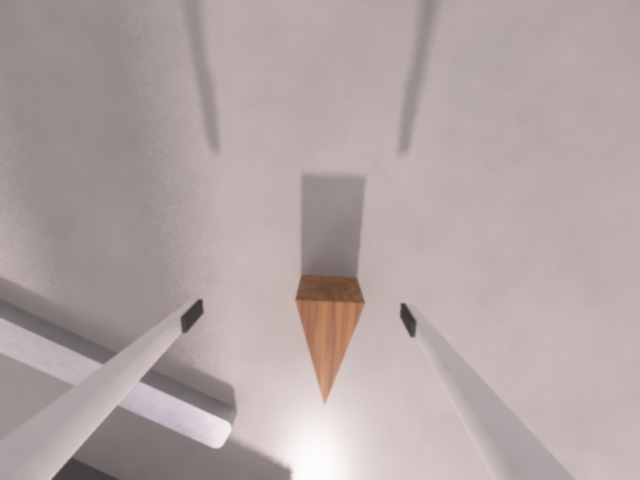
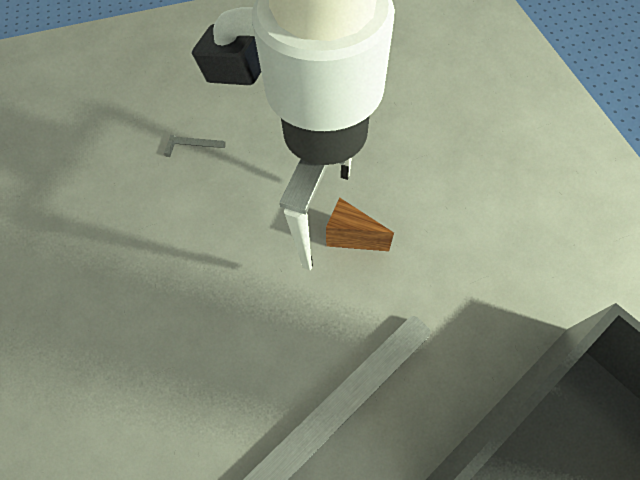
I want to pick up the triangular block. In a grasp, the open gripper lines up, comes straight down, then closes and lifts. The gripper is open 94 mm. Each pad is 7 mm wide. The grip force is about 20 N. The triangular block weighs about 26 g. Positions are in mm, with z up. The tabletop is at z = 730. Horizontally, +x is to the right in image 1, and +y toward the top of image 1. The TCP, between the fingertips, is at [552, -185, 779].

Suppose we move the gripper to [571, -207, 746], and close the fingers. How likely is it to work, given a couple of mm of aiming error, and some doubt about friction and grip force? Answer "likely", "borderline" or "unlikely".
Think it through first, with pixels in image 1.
Open fingertips: [259, 317] and [417, 320]
Their height above the table: 16 mm
Way in: clear.
The fingers overlap it by 25 mm from their tips.
Width at the pads: 24 mm
Once gripped, the pads press on it about 15° from head-on.
Weight: about 26 g
Center of mass: [327, 320], 1 mm horizontally from the middle of where it's gripped
The pads can hold that.
Answer: likely

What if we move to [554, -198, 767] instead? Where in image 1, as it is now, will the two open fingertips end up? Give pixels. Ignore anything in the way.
[219, 319] and [398, 323]

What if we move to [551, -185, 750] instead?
[221, 284] and [385, 287]
